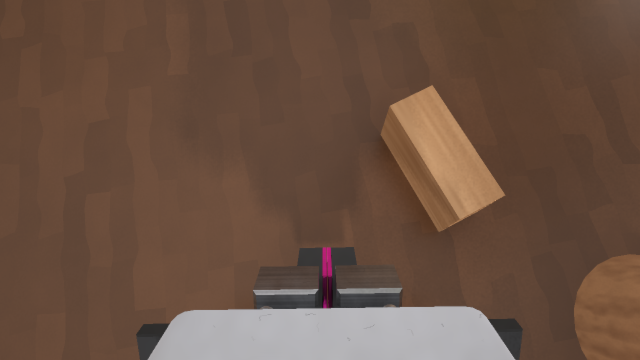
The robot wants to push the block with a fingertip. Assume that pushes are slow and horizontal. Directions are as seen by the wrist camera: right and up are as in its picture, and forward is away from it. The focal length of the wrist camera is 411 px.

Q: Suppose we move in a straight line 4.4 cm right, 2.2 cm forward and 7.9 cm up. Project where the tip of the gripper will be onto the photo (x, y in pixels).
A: (423, 82)

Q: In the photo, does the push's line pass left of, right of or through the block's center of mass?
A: Left of it

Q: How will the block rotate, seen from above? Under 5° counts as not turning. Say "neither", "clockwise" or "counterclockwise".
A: clockwise

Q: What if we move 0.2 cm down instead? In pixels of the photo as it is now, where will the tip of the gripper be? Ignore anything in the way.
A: (327, 273)

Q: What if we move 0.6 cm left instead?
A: (311, 269)

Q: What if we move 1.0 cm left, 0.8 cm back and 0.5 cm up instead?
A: (300, 260)

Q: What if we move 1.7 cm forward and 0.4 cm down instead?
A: (325, 268)

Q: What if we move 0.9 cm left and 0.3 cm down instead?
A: (304, 275)
